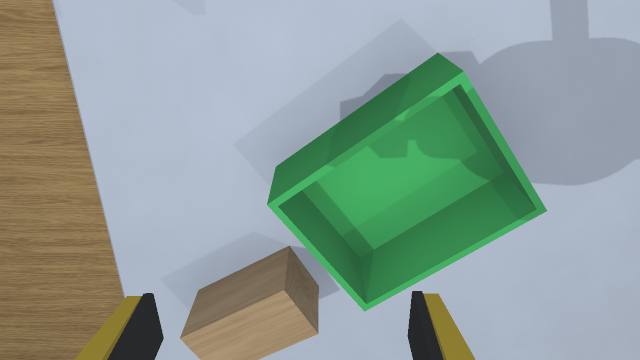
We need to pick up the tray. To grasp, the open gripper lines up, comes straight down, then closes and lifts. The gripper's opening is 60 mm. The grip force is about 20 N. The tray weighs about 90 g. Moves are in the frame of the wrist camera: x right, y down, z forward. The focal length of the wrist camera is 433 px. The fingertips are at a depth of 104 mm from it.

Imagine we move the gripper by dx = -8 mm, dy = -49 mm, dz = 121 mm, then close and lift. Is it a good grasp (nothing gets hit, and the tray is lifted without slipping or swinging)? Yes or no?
No

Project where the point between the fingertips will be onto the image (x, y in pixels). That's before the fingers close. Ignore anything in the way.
[288, 148]

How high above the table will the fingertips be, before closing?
33 mm
